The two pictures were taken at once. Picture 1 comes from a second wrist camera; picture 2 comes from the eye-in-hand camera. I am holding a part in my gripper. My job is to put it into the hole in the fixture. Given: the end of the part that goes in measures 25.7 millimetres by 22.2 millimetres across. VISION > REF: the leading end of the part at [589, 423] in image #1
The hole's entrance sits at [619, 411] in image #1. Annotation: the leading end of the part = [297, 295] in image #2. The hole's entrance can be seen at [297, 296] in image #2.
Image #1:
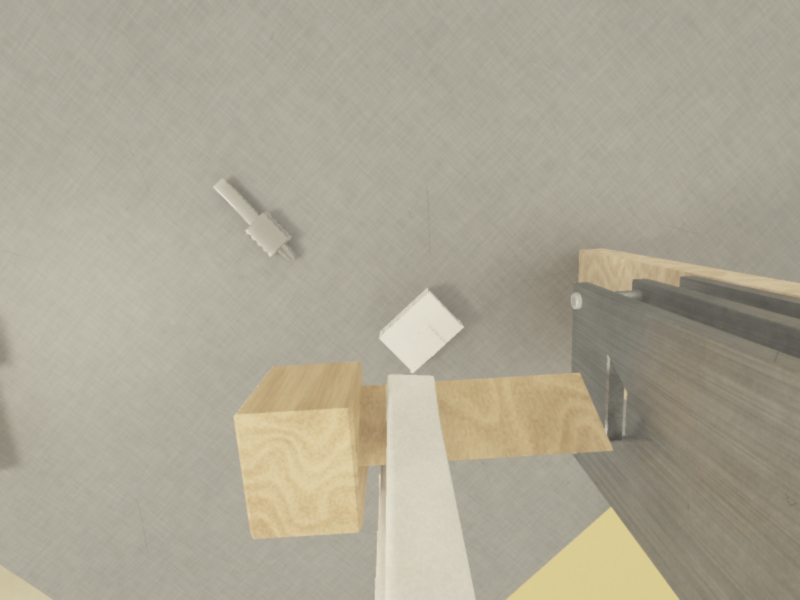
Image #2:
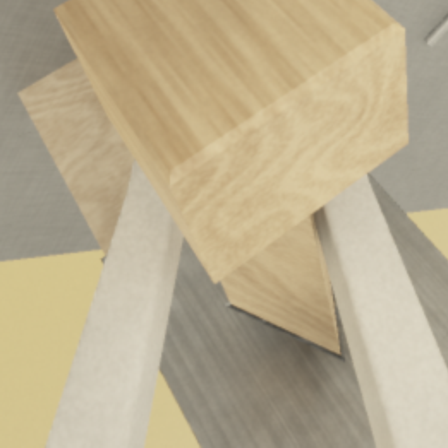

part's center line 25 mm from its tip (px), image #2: [283, 244]
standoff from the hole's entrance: 1.1 cm

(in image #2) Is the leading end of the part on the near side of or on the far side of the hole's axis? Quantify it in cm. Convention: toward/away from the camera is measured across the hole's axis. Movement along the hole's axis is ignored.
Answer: 0.4 cm to the near side

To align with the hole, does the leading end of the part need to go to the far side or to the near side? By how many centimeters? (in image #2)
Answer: 0.4 cm to the far side
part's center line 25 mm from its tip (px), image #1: [502, 429]
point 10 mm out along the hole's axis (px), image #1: [585, 413]

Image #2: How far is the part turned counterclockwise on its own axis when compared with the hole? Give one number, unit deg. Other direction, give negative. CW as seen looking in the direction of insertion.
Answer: 0
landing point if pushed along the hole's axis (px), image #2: [303, 313]
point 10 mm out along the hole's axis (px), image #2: [292, 278]
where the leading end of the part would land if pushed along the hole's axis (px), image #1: [625, 421]
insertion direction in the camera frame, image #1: [1.00, -0.06, 0.01]

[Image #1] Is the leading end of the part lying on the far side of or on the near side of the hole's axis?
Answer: near side

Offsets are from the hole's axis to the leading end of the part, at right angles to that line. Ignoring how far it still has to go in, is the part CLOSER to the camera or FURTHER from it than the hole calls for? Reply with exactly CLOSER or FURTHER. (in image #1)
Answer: CLOSER
